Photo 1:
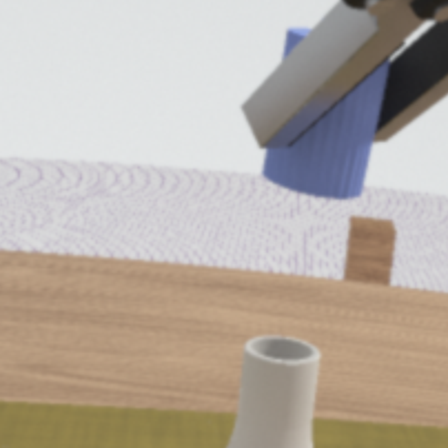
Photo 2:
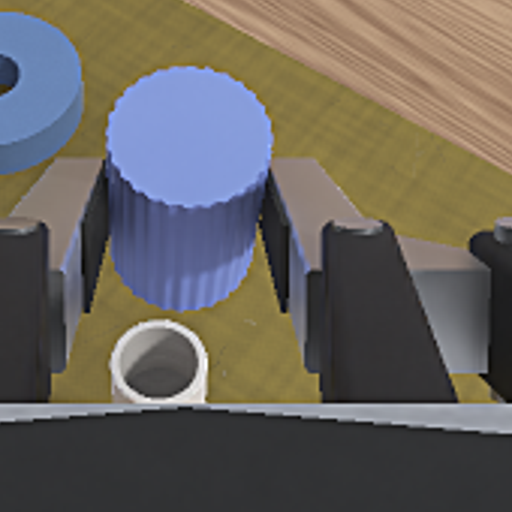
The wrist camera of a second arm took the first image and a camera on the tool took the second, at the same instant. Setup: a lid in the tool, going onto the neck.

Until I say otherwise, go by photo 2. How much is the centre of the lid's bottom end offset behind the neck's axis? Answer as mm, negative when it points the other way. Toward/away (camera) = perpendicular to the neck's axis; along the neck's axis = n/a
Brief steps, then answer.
Photo 2: bottom at (181, 245), neck at (158, 362)
Photo 1: bottom at (311, 182), neck at (282, 348)
Let g be the gap along the axis, d the offset away from photo 2's camera, and s the offset to the right in photo 2
s ≈ 3.2 mm
In photo 2 it looks 16.1 mm out along the axis: 0.47 g + 0.88 d - 0.02 s = 16.1
In photo 1 it looks 33.8 mm out along the axis: 0.94 g + 0.24 d + 0.24 s = 33.8
Solving: g = 35.3 mm, d = -0.5 mm
Final answer: -0.5
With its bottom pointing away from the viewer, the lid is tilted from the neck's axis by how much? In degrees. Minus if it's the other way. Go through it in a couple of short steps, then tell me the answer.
If it were straight, the lid would be seen about 34° from end-on
It's seen about 27° from end-on
Its tail end leans 34 - 27 = 7° toward the viewer, so its bottom points away from the viewer
Final answer: +7
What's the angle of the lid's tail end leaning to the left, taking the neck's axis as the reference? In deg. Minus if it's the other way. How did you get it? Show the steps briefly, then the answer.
Bottom at (181, 245)
20 mm back along its center line: (186, 174)
If it were straight, that would be at (183, 158)
The difference has a component of 3.3 px to the right
At about 7.76 px/mm, that's 3.3 / 7.76 = 0.4 mm
Its tail end leans asin(0.4 / 20) = 1° that way, so its bottom points to the left
Final answer: -1
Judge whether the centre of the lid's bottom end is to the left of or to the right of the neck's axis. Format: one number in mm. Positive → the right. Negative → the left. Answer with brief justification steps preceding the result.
Bottom at (181, 245), neck at (158, 362)
Gap along the axis ≈ 35.3 mm
Pushed straight on, it lands at (178, 365)
Its miss has a component of 19.4 px to the right
Scale that way ≈ 6.06 px/mm
Offset = 19.4 / 6.06 = 3.2 mm
Final answer: +3.2
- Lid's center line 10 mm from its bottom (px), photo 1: (321, 134)
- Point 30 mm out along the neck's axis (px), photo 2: (158, 261)
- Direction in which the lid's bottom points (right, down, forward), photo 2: [-0.04, 0.58, 0.81]
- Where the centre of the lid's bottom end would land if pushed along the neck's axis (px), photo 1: (295, 347)
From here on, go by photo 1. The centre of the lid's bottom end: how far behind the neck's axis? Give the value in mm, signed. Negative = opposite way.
+1.8
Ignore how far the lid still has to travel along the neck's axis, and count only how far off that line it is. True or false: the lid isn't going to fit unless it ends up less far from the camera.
True
